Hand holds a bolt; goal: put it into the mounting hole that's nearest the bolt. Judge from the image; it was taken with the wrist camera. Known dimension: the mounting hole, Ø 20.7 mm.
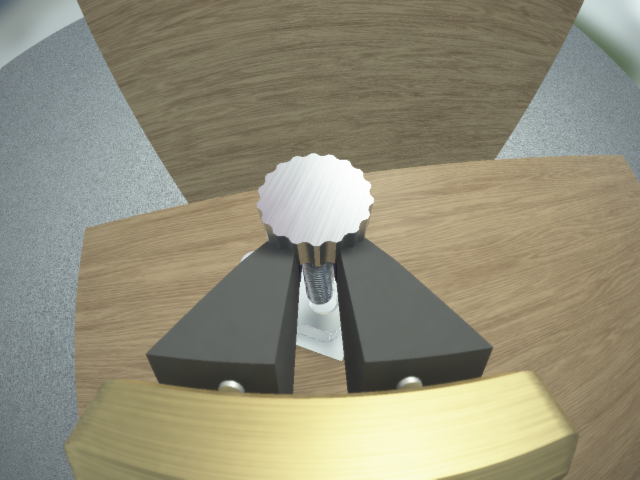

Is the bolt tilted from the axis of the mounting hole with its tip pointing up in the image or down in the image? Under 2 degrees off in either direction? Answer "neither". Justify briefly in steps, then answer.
Tip at [319, 293]
50 mm back along its center line: [318, 264]
If it were straight, that would be at [319, 270]
The difference has a component of 5.8 px up in the image
At about 1.57 px/mm, that's 5.8 / 1.57 = 3.7 mm
Its top leans asin(3.7 / 50) = 4° that way, so its tip points down in the image
Final answer: down
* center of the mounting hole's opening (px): [323, 299]
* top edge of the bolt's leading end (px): [319, 281]
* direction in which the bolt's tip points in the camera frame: [0.02, 0.50, 0.87]

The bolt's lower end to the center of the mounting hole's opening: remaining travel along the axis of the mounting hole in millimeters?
Can't tell exactly from nearly end-on: probably 1 to 27 mm. A side view would help.
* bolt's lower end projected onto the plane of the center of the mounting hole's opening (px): [319, 298]
